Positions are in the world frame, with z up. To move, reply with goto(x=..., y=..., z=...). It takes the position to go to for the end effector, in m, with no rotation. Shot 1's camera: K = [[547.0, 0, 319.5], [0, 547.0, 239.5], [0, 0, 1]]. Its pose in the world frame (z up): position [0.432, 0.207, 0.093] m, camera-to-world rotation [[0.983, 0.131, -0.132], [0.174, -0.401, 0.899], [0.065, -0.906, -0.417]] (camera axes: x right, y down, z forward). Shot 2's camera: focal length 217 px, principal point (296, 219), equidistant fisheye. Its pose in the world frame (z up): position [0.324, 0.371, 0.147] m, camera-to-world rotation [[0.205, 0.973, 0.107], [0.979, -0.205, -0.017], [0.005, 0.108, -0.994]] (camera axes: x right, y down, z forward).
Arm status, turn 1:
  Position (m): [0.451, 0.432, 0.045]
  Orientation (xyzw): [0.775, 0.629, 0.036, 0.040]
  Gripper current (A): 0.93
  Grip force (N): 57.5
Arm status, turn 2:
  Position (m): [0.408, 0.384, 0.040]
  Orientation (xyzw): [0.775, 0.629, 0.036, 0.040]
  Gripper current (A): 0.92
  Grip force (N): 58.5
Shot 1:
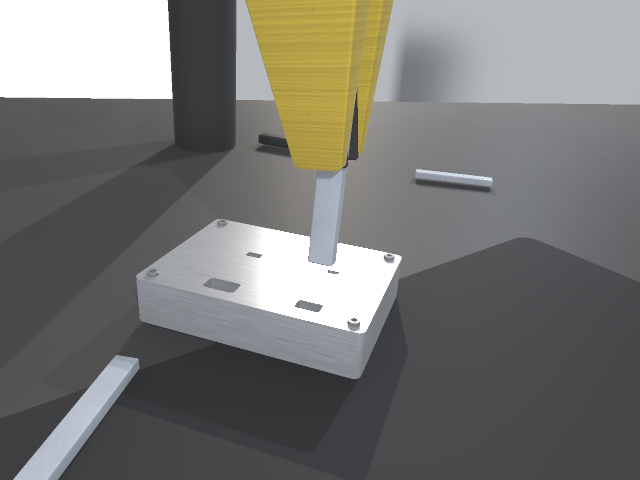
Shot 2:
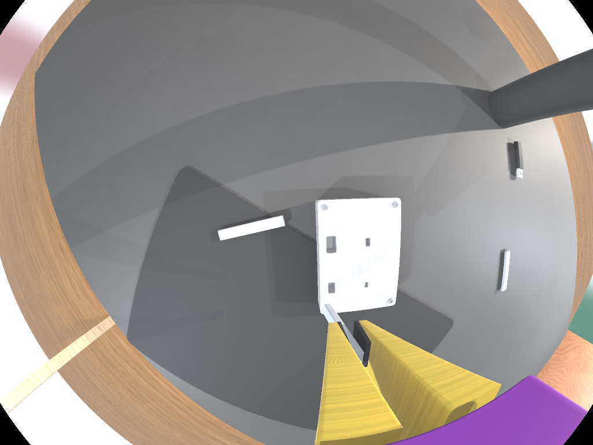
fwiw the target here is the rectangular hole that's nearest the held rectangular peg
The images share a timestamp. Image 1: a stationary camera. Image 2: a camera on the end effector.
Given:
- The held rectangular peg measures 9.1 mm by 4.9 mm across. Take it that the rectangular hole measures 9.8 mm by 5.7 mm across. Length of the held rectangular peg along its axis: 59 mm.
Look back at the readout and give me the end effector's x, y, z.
[0.408, 0.384, 0.040]

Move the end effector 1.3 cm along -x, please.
goto(x=0.395, y=0.384, z=0.040)
